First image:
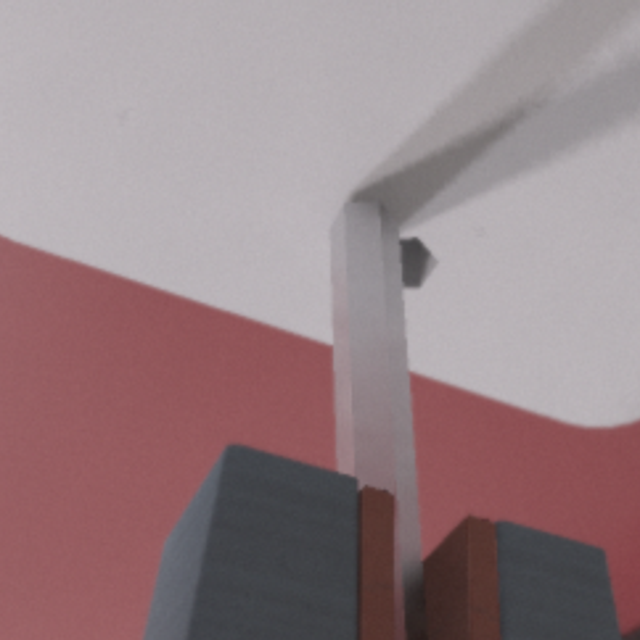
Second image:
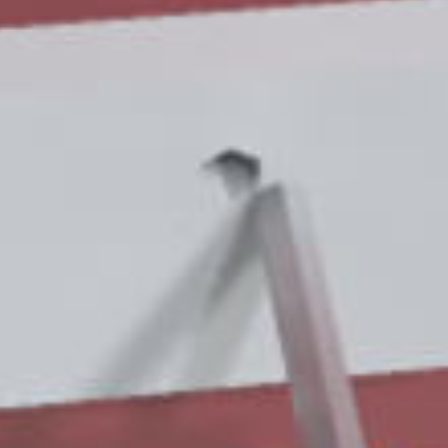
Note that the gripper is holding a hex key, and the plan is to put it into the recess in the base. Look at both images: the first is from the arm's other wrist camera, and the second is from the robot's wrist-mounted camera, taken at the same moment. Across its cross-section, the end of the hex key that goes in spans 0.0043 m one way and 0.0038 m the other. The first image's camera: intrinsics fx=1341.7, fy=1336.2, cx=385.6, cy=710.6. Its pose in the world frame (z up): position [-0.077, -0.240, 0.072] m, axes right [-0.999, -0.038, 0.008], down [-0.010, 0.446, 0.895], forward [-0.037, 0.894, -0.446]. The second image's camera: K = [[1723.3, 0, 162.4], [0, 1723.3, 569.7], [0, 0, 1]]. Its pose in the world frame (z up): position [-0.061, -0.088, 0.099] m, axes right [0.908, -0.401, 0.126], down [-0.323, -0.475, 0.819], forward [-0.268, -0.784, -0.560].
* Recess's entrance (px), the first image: (399, 264)
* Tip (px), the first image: (363, 224)
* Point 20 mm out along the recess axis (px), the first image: (403, 517)
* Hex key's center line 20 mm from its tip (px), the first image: (376, 464)
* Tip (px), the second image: (278, 198)
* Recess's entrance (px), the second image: (229, 175)
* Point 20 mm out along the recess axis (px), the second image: (274, 385)
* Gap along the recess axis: 0.3 mm
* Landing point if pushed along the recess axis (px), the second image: (278, 195)
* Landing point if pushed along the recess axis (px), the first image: (363, 220)
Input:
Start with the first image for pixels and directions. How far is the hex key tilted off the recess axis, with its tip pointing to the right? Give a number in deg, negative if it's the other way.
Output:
-2.0
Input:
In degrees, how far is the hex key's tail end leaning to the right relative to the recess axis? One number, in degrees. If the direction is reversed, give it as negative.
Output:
2.0
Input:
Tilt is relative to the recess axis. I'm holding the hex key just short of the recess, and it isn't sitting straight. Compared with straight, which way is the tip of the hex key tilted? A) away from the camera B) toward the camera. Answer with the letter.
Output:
A
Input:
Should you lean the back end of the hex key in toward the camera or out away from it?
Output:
away
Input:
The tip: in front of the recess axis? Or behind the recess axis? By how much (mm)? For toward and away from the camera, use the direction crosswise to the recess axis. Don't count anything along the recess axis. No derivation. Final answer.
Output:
In front, 3.7 mm
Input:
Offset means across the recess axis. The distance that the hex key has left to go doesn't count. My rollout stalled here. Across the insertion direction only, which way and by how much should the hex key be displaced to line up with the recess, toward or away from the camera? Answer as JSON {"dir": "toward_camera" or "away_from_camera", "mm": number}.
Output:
{"dir": "away_from_camera", "mm": 3.7}
